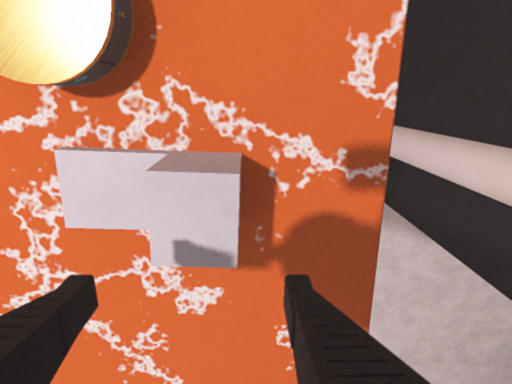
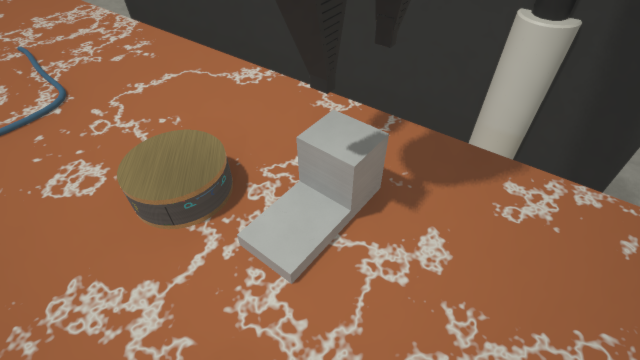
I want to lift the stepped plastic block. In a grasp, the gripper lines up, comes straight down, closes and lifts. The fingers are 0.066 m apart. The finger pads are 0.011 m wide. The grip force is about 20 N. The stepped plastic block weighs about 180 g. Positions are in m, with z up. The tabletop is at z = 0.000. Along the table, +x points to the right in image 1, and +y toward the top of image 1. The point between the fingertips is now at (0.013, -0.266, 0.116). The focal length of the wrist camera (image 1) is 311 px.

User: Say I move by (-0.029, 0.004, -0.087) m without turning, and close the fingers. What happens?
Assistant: A finger hits the stepped plastic block on the way in.
